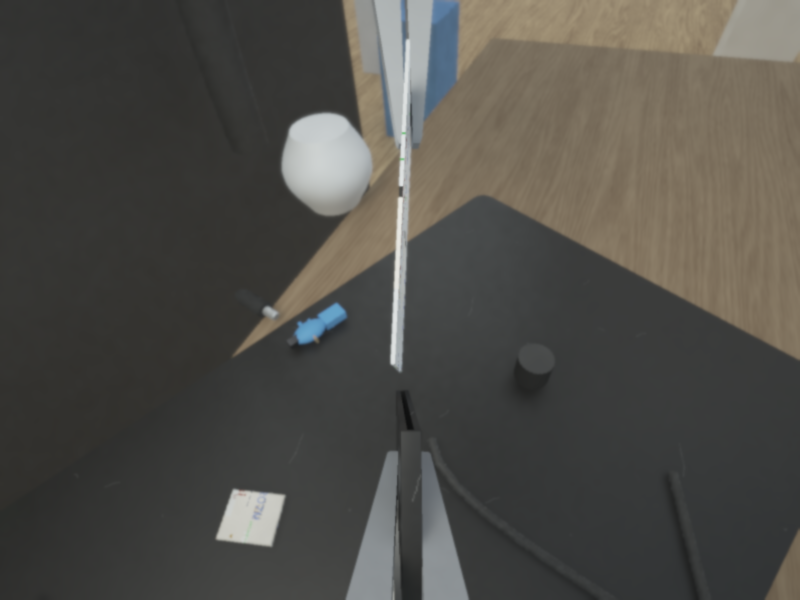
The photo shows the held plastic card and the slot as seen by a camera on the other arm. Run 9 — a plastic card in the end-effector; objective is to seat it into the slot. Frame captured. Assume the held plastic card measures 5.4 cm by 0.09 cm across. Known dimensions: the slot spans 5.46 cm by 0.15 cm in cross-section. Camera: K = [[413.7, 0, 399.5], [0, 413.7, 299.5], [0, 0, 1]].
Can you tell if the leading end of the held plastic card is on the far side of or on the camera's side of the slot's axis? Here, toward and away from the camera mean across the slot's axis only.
far side
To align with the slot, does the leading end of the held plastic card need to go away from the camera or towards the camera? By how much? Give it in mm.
towards, 7 mm
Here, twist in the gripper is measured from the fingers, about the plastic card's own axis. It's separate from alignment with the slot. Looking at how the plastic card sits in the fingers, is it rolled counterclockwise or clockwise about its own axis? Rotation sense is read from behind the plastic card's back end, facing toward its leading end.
clockwise
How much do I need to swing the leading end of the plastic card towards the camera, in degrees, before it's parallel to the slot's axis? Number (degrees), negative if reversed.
-7.6
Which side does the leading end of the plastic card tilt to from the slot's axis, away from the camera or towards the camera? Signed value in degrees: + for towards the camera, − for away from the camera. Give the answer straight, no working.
7.6
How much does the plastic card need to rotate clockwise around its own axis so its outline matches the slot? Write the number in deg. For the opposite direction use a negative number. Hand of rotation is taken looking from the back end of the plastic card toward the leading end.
-3.4
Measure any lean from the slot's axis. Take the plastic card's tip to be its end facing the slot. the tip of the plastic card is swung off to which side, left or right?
left
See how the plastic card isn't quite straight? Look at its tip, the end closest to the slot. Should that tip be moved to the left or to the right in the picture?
Right
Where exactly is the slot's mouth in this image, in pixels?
(405, 405)
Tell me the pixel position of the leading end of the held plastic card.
(397, 369)
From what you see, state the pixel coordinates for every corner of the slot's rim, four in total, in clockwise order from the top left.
(400, 391), (404, 391), (414, 428), (406, 429)
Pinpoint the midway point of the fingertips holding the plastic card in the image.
(408, 146)
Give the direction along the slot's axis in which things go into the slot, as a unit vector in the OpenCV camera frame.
[0.01, 1.00, -0.07]
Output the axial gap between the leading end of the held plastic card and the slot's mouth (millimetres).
9 mm
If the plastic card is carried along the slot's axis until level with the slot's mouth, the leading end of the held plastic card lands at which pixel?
(397, 401)
